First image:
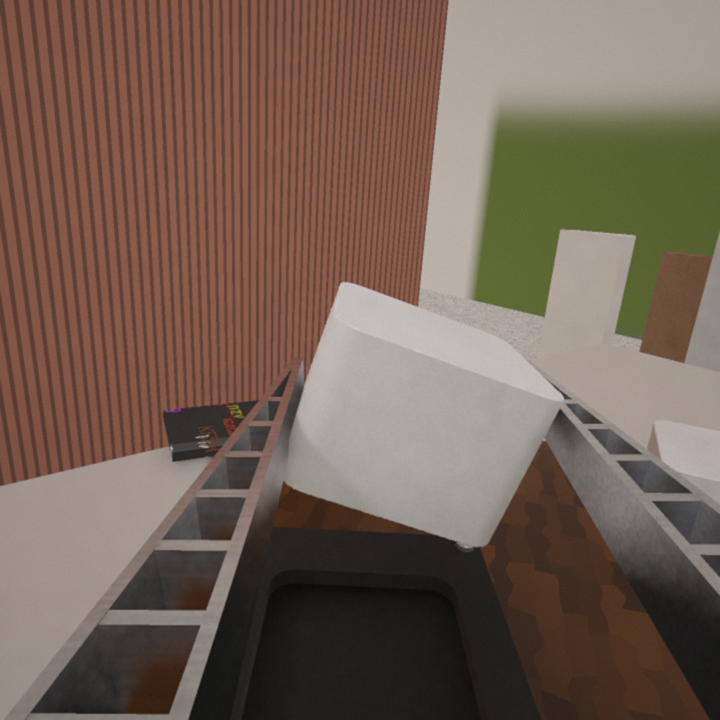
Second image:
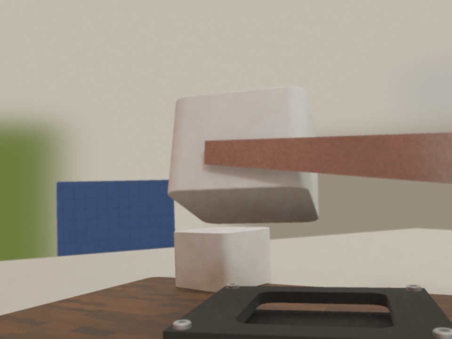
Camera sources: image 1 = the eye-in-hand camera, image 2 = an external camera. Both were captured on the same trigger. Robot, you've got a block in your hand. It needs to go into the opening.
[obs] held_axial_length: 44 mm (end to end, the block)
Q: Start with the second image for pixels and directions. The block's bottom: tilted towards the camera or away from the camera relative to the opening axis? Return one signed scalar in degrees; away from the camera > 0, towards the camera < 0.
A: -16
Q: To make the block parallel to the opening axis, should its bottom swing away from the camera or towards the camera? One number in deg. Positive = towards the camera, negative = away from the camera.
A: -16
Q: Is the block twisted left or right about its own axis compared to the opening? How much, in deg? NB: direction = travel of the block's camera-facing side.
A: 0 degrees
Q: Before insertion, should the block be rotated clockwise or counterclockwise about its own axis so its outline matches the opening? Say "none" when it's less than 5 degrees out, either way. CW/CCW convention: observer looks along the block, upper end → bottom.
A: none
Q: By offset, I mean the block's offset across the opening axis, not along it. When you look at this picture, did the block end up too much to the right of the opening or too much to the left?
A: left
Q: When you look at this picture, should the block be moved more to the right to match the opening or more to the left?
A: right
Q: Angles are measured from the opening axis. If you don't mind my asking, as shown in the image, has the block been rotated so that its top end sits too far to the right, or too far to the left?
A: Its top end sits 3° too far to the right.
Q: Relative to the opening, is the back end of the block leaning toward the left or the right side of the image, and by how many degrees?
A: Toward the right side, 3 degrees
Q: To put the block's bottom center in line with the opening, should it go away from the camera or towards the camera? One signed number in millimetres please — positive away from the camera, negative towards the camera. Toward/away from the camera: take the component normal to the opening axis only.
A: -7.4
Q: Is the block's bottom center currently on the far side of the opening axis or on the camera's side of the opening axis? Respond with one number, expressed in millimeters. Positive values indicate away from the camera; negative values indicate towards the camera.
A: 7.4
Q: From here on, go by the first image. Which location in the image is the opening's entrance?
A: [363, 649]
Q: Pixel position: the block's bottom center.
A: [381, 461]
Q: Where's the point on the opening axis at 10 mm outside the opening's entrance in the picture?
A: [366, 620]
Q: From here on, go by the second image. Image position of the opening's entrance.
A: [317, 306]
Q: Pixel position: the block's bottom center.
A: [248, 208]
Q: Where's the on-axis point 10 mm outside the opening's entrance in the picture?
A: [315, 282]
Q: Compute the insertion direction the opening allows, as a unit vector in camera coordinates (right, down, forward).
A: [0.04, 1.00, -0.07]
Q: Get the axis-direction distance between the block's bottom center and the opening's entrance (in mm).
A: 42.4 mm
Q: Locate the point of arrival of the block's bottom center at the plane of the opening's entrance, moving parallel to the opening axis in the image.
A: [252, 303]
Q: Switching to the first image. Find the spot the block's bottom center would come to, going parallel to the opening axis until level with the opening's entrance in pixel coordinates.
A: [372, 575]
